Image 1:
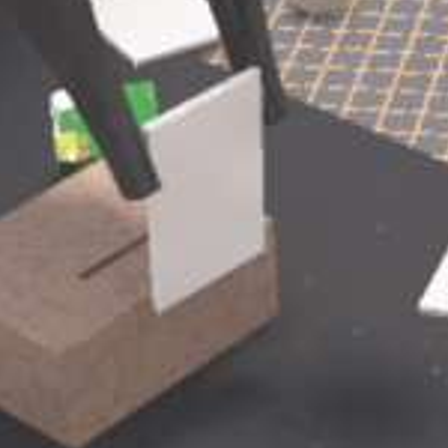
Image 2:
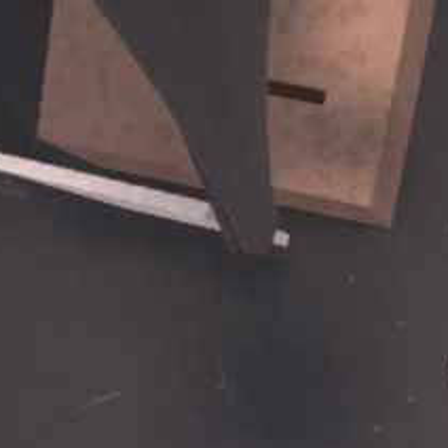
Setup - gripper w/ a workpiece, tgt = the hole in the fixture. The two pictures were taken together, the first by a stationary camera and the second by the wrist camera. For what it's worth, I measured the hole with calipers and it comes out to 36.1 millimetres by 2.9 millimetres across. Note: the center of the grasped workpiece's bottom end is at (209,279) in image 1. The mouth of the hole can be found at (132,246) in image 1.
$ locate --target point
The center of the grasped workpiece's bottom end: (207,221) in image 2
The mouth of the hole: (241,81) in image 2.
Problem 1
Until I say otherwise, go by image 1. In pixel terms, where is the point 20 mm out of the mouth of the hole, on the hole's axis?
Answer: (124,177)

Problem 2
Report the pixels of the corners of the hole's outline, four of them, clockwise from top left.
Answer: (76,276), (178,213), (186,217), (84,280)

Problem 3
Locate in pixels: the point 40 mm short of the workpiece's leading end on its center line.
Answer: (203,135)

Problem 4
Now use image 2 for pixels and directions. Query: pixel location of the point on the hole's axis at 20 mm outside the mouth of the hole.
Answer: (207,47)

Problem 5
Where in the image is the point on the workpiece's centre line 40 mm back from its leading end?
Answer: (124,193)

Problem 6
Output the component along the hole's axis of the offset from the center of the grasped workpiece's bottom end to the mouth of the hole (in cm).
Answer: 0.30 cm

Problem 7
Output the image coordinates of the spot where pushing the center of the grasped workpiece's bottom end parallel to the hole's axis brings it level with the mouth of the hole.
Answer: (212,223)

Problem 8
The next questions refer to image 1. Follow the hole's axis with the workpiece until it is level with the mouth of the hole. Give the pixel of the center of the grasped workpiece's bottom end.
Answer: (210,289)

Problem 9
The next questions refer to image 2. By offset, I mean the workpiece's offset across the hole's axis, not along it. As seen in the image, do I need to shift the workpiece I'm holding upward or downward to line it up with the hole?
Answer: upward

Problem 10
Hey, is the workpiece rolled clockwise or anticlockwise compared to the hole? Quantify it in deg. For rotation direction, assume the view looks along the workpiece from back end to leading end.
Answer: clockwise, 1 deg

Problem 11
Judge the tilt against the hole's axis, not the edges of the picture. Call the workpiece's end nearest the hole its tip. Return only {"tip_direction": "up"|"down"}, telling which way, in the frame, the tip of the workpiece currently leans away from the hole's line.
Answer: {"tip_direction": "up"}

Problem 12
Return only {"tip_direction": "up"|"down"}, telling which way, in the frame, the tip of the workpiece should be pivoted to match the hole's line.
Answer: {"tip_direction": "down"}

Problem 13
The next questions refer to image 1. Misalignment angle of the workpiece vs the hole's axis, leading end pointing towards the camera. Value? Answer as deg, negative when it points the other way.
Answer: -1
